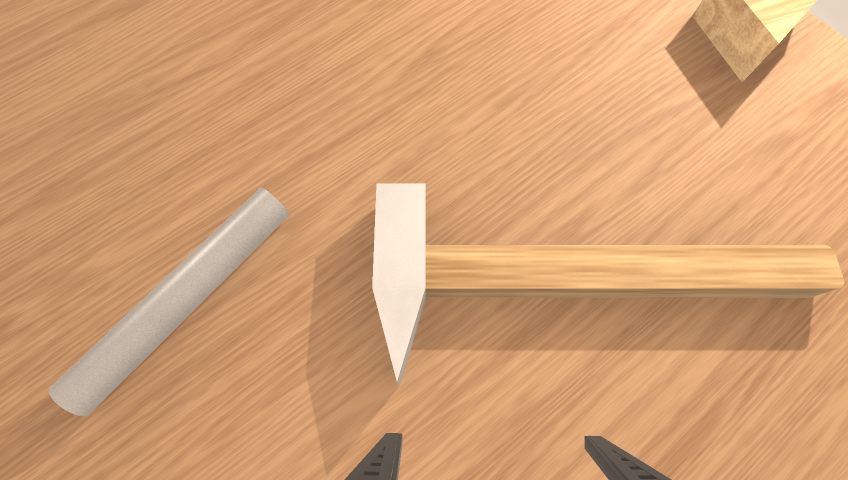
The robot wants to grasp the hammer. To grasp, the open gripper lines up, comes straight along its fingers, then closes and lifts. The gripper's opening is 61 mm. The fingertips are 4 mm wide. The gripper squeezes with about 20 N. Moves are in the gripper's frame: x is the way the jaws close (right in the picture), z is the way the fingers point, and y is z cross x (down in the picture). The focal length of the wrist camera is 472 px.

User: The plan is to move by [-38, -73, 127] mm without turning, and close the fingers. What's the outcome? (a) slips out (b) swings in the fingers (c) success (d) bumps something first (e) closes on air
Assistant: c

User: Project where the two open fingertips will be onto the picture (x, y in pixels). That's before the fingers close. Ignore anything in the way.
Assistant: [352, 231] and [452, 232]

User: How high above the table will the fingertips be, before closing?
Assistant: 23 mm

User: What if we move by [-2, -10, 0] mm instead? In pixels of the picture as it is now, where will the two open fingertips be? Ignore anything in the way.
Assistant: [398, 411] and [579, 413]

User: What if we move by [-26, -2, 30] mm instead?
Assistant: [341, 401] and [493, 403]

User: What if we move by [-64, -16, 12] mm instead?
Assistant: [228, 378] and [396, 380]

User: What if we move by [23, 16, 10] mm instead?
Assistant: [467, 473] and [638, 475]

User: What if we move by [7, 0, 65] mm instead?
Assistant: [425, 384] and [554, 385]

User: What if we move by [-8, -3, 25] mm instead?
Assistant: [384, 405] and [541, 407]

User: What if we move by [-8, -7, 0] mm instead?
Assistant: [378, 418] and [560, 420]
